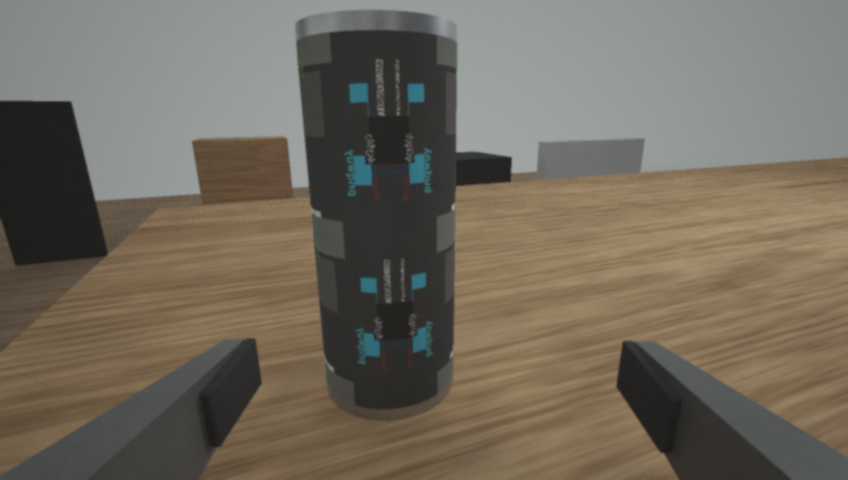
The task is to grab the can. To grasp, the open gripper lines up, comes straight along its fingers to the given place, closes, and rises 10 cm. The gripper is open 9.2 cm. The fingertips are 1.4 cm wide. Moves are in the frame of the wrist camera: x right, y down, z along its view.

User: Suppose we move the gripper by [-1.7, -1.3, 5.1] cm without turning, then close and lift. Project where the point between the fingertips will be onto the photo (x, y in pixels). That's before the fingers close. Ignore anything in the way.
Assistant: [388, 289]

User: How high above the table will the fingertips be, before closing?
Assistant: 4.3 cm

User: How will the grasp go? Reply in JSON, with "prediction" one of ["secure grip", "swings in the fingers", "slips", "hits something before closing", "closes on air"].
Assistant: {"prediction": "secure grip"}
